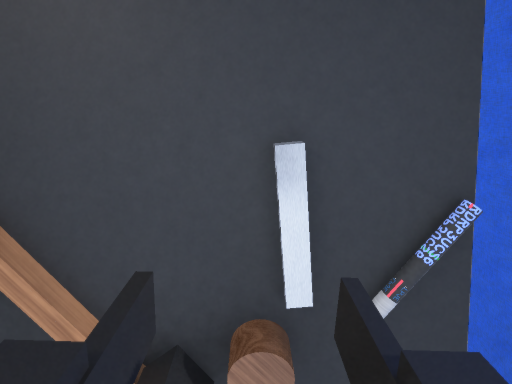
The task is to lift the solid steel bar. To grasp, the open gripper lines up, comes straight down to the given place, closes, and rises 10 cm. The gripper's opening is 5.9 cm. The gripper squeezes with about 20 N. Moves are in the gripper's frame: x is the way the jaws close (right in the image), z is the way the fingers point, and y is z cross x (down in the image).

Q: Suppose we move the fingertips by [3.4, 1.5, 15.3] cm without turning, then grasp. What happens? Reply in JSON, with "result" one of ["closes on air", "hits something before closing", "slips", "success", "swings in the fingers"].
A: {"result": "success"}

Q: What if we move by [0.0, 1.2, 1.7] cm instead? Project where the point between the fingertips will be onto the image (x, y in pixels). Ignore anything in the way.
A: [246, 305]

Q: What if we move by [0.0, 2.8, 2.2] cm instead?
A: [245, 333]

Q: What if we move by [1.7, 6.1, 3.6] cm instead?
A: [280, 372]
